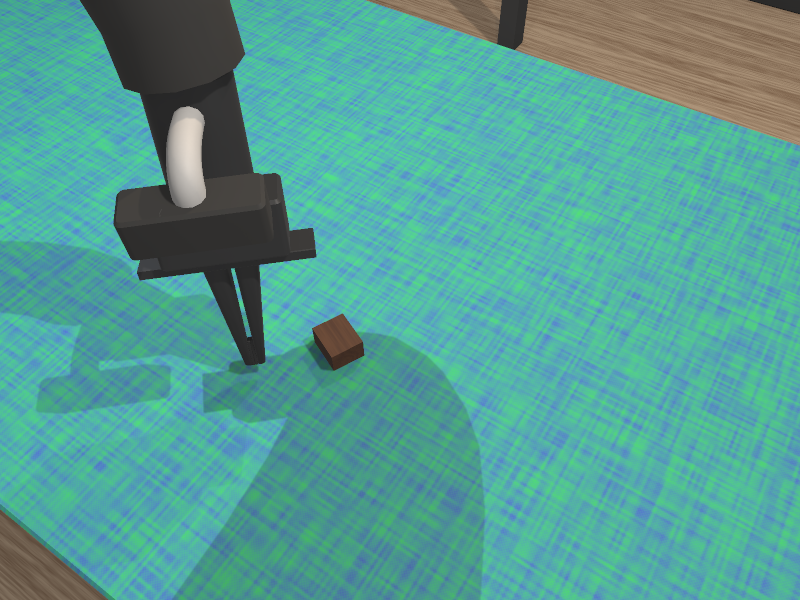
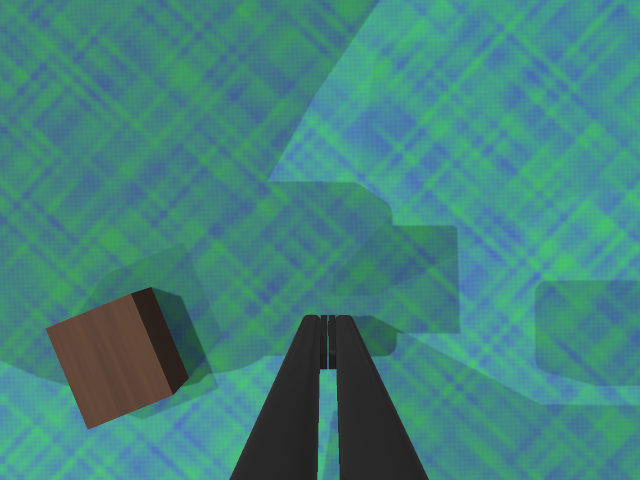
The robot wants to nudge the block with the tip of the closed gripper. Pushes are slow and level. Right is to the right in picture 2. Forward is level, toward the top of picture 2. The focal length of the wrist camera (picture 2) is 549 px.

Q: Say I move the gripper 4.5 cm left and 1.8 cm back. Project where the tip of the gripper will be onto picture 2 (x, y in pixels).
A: (142, 397)

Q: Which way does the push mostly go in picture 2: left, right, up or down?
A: left

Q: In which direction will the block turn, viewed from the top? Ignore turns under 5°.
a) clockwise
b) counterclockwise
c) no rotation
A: a

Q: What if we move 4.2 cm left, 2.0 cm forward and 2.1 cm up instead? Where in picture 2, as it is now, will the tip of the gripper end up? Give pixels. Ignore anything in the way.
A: (125, 240)
